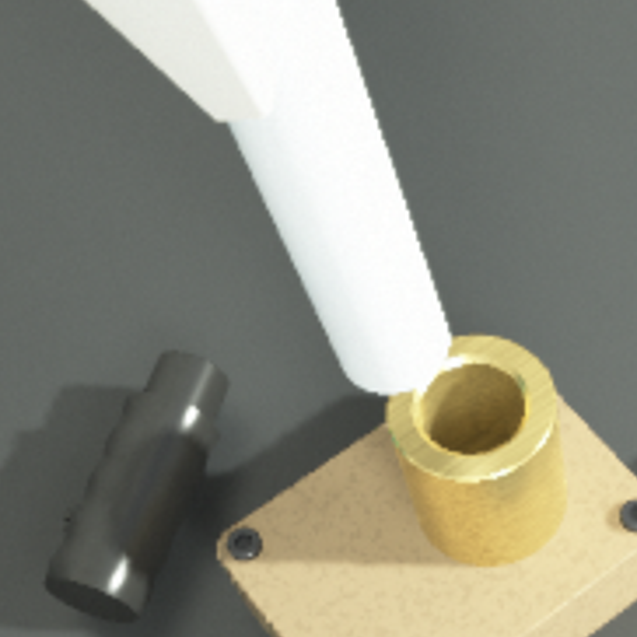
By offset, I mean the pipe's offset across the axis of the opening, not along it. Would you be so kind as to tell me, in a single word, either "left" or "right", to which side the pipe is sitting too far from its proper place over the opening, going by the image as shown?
left
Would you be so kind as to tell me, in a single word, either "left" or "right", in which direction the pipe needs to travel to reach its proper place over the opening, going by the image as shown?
right
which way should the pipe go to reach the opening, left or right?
right
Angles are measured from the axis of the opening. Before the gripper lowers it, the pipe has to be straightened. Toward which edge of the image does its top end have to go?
Right
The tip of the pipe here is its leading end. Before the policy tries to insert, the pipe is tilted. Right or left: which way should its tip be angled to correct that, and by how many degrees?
Left, 3.8 degrees
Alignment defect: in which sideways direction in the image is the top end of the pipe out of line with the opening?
Left
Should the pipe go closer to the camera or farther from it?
Closer
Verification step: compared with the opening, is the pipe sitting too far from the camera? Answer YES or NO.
YES
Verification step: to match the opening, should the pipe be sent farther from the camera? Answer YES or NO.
NO
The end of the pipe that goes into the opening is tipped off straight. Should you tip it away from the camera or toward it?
away
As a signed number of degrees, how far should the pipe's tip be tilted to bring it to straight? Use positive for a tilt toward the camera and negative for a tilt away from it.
-1.7°
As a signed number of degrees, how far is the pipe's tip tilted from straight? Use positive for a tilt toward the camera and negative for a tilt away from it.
+1.7°
